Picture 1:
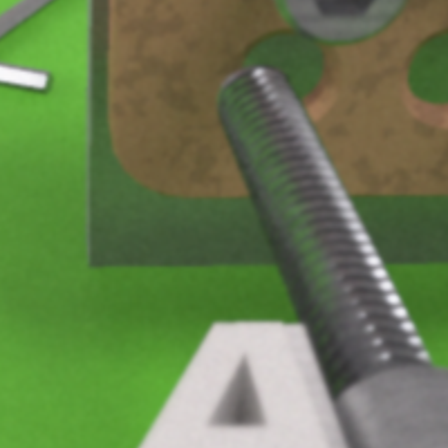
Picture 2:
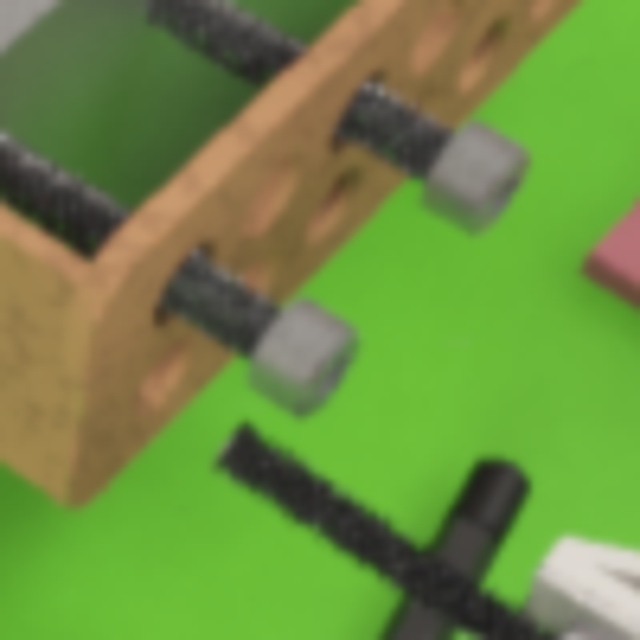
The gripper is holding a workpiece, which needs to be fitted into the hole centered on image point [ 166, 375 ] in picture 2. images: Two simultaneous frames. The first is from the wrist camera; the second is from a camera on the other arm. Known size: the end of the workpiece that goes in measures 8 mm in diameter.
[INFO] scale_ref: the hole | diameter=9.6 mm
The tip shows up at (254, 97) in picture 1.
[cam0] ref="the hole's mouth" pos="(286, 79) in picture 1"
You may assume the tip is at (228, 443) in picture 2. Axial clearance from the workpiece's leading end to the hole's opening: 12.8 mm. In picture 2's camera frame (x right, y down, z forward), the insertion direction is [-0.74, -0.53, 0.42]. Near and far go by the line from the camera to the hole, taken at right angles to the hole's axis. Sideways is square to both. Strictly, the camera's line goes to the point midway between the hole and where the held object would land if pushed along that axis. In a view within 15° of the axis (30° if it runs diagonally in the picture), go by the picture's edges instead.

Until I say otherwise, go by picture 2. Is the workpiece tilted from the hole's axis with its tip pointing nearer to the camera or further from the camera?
nearer

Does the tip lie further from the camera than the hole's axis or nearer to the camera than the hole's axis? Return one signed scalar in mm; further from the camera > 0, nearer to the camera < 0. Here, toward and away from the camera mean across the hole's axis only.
-6.4

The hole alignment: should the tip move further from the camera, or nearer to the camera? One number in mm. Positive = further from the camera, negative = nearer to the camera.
6.4

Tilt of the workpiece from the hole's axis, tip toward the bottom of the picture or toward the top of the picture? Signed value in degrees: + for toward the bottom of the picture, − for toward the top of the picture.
-1

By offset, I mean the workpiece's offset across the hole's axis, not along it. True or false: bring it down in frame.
False
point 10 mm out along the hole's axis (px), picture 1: (305, 119)
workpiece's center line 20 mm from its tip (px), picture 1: (310, 222)
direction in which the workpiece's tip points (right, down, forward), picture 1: [-0.08, -0.51, 0.86]
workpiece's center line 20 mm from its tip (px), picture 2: (372, 541)
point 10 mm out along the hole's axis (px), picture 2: (233, 419)
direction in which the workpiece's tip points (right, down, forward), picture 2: [-0.78, -0.56, 0.27]
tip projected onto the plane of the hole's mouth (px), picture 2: (140, 385)
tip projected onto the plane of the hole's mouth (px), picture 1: (234, 48)
